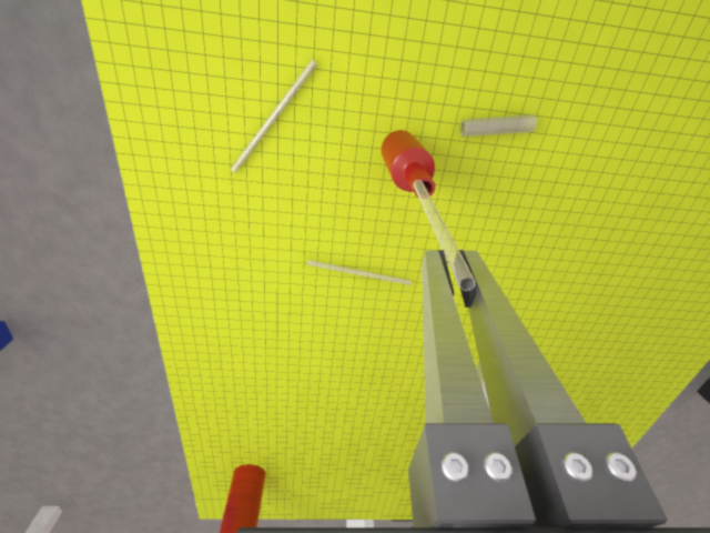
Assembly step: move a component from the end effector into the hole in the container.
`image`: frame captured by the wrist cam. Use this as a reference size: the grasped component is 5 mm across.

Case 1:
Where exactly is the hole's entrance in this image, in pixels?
(424, 188)

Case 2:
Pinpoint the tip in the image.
(417, 184)

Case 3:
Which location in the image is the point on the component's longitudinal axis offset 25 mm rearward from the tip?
(425, 200)

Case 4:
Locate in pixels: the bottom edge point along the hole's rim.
(423, 195)

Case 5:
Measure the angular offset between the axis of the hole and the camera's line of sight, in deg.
23

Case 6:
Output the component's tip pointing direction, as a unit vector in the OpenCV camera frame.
[0.00, -0.51, 0.86]

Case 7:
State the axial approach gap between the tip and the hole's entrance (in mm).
0.3

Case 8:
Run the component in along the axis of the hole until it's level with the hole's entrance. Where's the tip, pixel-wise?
(417, 183)

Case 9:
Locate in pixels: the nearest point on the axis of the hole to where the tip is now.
(424, 188)

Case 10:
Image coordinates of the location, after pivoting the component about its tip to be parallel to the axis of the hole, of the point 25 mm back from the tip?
(428, 200)

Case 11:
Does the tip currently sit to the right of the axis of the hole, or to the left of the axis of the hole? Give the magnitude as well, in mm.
4.0 mm left

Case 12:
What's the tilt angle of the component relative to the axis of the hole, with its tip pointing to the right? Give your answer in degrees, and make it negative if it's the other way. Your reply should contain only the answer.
3

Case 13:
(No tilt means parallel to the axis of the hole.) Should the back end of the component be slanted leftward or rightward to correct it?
It should be slanted rightward.

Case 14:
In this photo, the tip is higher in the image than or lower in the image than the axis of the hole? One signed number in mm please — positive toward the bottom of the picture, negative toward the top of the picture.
-2.6

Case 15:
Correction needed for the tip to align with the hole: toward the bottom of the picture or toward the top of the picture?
down
